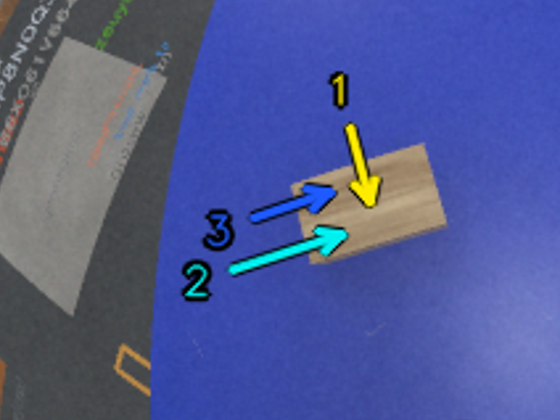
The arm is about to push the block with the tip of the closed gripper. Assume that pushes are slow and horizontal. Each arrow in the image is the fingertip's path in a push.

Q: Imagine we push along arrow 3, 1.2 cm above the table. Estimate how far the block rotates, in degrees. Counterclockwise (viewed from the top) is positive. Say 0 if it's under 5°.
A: -13
